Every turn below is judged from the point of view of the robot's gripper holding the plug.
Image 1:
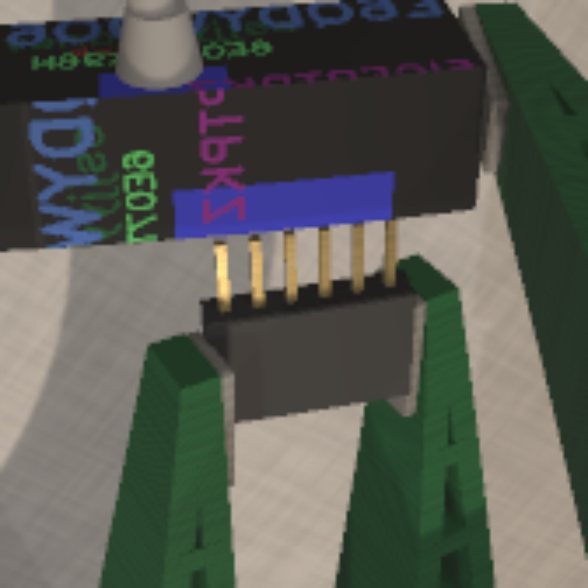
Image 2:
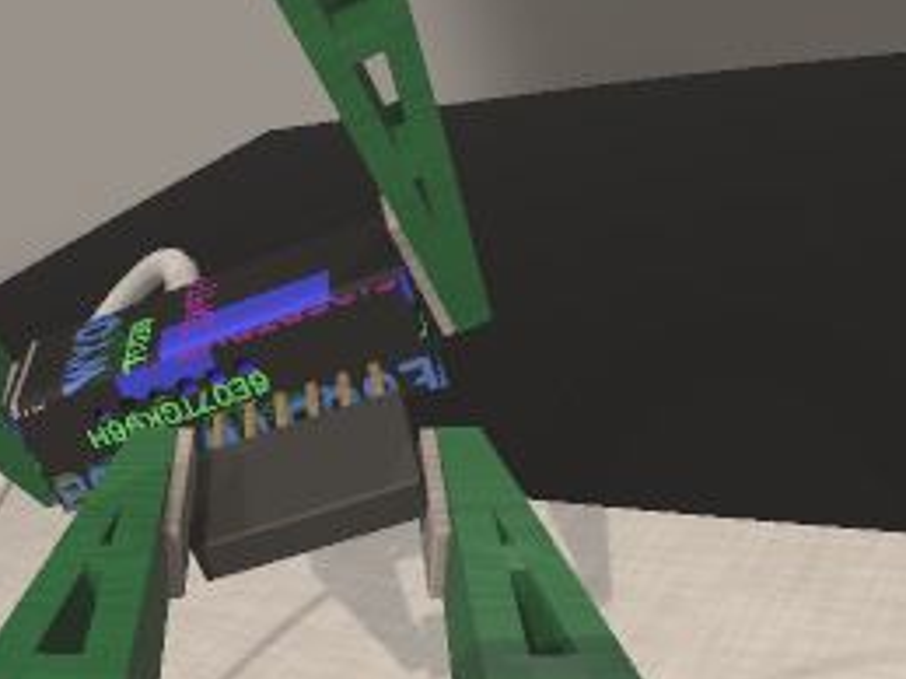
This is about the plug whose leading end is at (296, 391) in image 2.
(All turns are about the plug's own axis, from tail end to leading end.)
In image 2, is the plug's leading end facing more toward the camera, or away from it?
Away
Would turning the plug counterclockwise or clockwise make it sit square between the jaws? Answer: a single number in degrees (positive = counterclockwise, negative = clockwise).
-19
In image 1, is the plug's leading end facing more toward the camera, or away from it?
Toward
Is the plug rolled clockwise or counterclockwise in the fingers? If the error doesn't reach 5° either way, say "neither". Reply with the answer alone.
Counterclockwise
